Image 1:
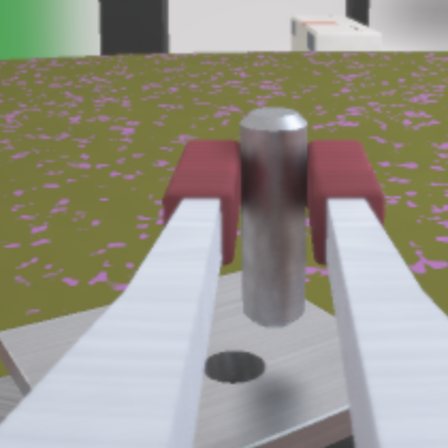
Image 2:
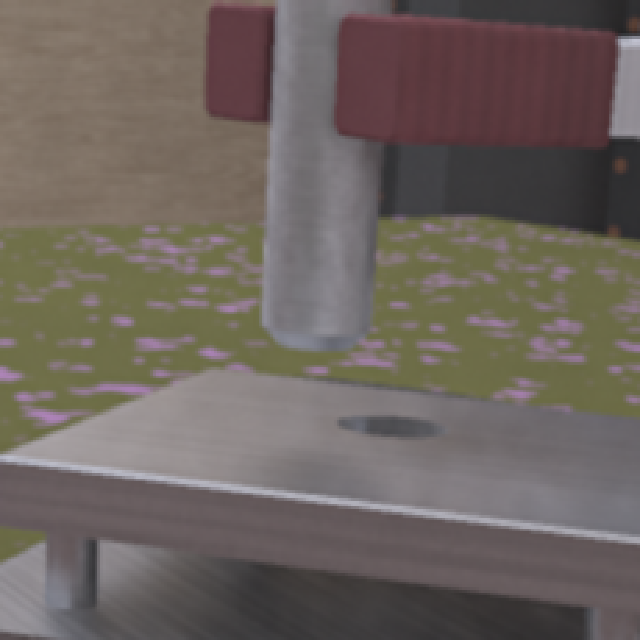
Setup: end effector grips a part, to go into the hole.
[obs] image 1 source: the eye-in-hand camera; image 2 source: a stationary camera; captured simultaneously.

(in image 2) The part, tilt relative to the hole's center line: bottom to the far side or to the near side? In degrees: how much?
0 degrees
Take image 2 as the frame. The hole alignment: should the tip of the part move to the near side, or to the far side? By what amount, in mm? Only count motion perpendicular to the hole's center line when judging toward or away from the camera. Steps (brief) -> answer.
Image 2: bottom at (315, 344), hole at (392, 426)
Image 1: bottom at (273, 318), hole at (233, 366)
Let g be the gap along the axis, d the offset away from image 2's camera, and s the offset to the right in image 2
s ≈ -8.5 mm
In image 2 it looks 7.8 mm out along the axis: 0.98 g + 0.18 d = 7.8
In image 1 it looks 7.6 mm across the axis (right is positive): 0.72 d - 0.69 s = 7.6
Solving: g = 7.5 mm, d = 2.4 mm
Final answer: 2.4 mm to the near side
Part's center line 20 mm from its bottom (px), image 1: (273, 216)
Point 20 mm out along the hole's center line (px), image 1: (231, 267)
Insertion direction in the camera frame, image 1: [0.00, 0.96, 0.28]
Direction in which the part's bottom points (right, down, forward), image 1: [0.00, 0.96, 0.28]
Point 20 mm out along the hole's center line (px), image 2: (406, 230)
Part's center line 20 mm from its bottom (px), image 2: (326, 145)
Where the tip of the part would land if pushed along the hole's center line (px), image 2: (311, 416)
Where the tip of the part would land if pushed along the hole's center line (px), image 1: (273, 353)
